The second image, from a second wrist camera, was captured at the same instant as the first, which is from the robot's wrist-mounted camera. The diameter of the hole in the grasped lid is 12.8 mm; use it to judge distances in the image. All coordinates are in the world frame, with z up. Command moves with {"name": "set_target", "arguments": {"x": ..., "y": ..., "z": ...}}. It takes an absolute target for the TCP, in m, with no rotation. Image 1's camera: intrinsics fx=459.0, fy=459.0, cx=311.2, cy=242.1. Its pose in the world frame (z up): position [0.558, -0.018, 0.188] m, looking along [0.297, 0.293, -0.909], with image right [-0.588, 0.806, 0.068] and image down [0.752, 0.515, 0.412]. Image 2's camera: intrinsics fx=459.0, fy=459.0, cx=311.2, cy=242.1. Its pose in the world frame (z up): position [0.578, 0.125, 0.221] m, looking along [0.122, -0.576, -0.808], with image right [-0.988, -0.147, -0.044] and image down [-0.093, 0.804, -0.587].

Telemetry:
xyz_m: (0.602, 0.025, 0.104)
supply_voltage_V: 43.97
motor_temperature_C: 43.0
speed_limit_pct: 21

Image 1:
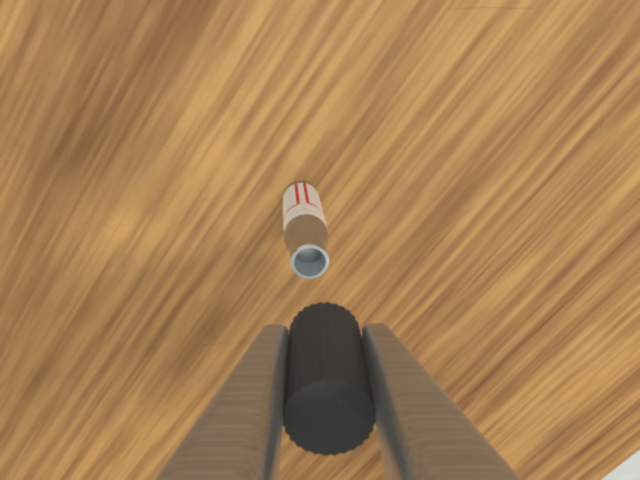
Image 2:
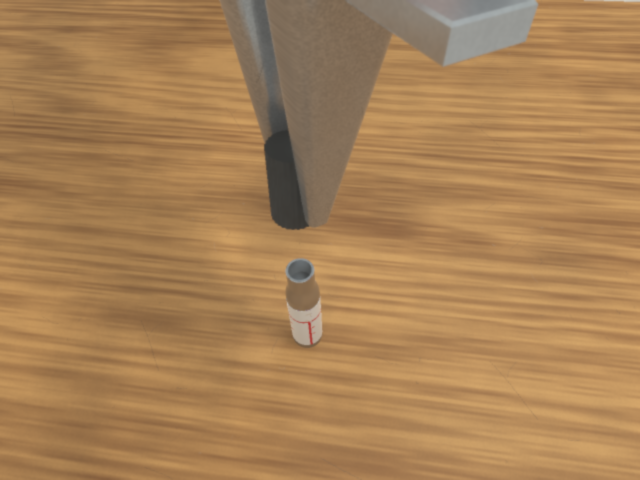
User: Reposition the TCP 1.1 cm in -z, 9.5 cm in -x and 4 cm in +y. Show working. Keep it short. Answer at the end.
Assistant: Now at (0.602, 0.025, 0.104)
Move by (-0.095, 0.040, -0.011)
x: 0.602 - 0.095 = 0.507
y: 0.025 + 0.040 = 0.065
z: 0.104 - 0.011 = 0.093
=> {"name": "set_target", "arguments": {"x": 0.507, "y": 0.065, "z": 0.093}}

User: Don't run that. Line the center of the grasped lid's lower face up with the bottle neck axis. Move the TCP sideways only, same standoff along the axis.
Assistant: {"name": "set_target", "arguments": {"x": 0.603, "y": 0.024, "z": 0.104}}
